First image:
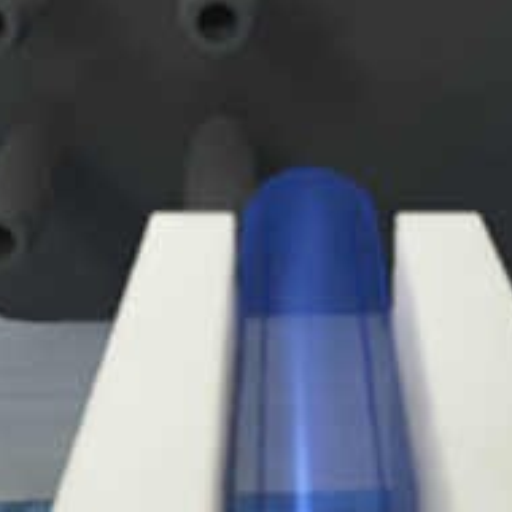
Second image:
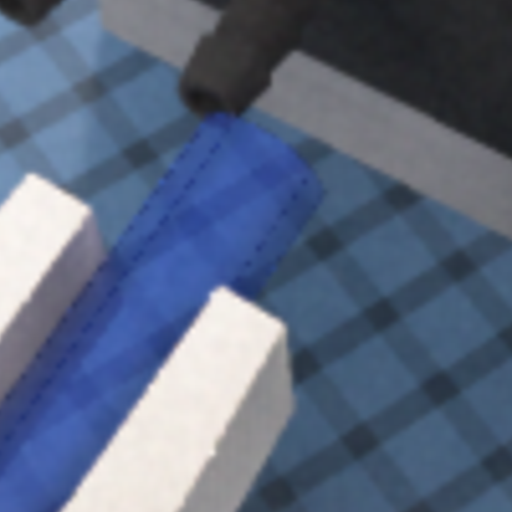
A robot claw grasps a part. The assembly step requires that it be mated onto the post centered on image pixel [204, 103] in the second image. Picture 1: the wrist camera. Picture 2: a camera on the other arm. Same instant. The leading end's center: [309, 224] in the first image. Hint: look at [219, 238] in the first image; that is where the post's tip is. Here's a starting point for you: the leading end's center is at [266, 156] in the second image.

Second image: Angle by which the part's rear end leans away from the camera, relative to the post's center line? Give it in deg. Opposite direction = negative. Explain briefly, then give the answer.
Leading end at [266, 156]
30 mm back along its center line: [67, 437]
If it were straight, that would be at [75, 430]
The difference has a component of 13.3 px further from the camera
At about 3.4 px/mm, that's 13.3 / 3.4 = 3.9 mm
Its rear end leans asin(3.9 / 30) = 7° that way, so its leading end points nearer to the camera
So: 7
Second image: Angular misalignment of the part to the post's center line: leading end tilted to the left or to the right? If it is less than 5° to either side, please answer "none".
none
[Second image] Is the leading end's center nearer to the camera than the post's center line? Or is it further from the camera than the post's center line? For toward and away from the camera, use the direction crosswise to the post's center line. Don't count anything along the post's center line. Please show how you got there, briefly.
The second image: leading end at [266, 156], post at [204, 103]
The first image: leading end at [309, 224], post at [219, 238]
Let g be the gap along the axis, d the offset away from the second image's camera, and s the offset to the right in the second image
s ≈ 7.1 mm
In the second image it looks 0.5 mm out along the axis: 0.89 g + 0.45 d - 0.01 s = 0.5
In the first image it looks -1.3 mm out along the axis: 0.46 g + 0.86 d + 0.23 s = -1.3
Solving: g = 3.2 mm, d = -5.1 mm
So: nearer
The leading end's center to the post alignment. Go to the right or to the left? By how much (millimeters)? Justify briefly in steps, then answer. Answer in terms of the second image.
Leading end at [266, 156], post at [204, 103]
Gap along the axis ≈ 3.3 mm
Pushed straight on, it lands at [285, 128]
Its miss has a component of 80.0 px to the right
Scale that way ≈ 11.29 px/mm
Offset = 80.0 / 11.29 = 7.1 mm
So: 7.1 mm left
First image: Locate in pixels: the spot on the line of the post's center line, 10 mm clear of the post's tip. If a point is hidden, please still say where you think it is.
[217, 294]
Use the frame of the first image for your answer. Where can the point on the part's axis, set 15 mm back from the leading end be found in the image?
[314, 336]
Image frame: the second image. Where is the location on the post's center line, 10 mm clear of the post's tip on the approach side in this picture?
[144, 186]
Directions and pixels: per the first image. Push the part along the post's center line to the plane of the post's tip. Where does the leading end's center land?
[306, 208]
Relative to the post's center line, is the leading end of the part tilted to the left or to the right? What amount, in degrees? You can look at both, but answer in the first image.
3° right
